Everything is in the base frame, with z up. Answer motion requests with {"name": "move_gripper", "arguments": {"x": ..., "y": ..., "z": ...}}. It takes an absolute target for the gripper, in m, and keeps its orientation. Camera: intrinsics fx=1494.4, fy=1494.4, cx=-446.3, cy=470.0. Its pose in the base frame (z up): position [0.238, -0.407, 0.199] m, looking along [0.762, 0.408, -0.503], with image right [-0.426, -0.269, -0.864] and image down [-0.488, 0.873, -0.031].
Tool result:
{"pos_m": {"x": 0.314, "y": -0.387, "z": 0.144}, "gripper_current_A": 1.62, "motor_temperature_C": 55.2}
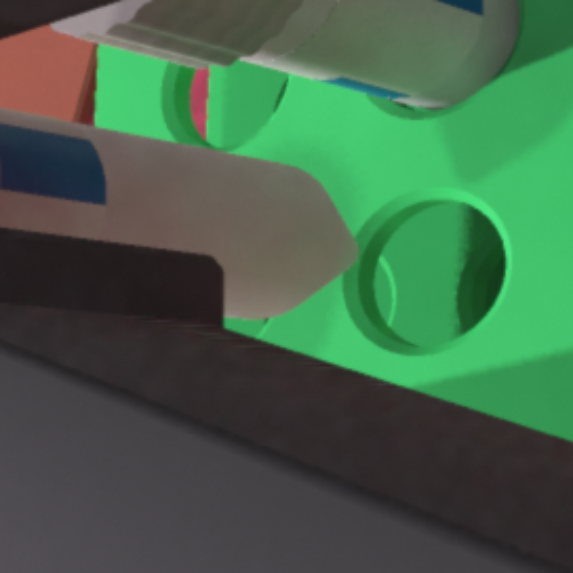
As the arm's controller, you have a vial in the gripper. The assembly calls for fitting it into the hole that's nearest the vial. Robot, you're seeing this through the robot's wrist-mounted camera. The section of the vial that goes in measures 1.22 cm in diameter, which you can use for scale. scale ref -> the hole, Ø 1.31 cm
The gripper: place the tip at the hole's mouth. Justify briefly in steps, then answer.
Now at {"x": 0.314, "y": -0.387, "z": 0.144}
Move by {"x": 0.001, "y": 0.001, "z": -0.014}
x: 0.314 + 0.001 = 0.315
y: -0.387 + 0.001 = -0.386
z: 0.144 - 0.014 = 0.130
Answer: {"name": "move_gripper", "arguments": {"x": 0.315, "y": -0.386, "z": 0.130}}

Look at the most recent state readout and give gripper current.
1.62 A
